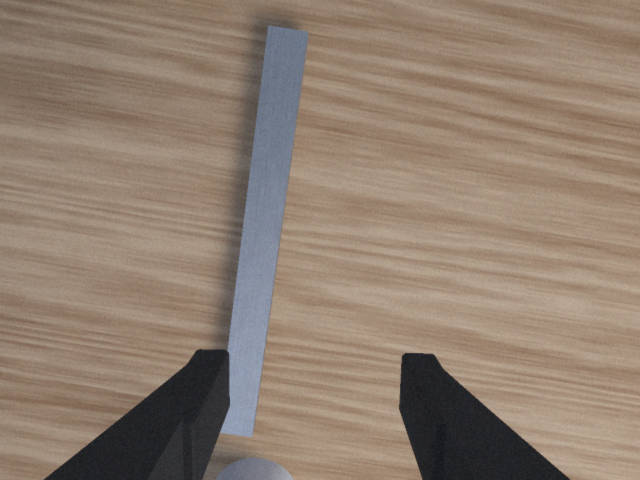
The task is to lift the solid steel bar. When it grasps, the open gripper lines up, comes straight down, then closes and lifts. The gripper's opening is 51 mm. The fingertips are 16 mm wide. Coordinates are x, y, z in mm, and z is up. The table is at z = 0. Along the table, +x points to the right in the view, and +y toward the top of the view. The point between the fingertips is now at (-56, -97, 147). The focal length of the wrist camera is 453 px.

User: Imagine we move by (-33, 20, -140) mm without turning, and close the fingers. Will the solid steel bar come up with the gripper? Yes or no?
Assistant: Yes

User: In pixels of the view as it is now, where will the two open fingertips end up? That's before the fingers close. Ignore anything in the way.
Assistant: (219, 240) and (305, 242)

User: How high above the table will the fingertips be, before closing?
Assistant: 7 mm

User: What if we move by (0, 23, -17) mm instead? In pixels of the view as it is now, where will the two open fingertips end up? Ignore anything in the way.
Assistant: (237, 290) and (392, 293)

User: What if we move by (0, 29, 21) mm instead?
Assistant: (209, 306) and (418, 310)

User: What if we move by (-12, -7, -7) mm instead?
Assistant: (197, 389) and (358, 392)

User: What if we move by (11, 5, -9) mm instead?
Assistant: (268, 351) and (429, 354)
